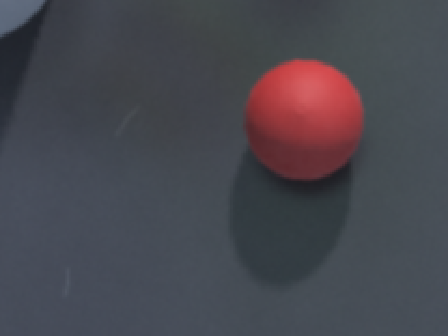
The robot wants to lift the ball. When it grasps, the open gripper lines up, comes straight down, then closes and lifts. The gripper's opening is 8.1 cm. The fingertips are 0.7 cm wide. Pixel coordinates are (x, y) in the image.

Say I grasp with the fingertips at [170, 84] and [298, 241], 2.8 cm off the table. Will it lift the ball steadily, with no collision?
No
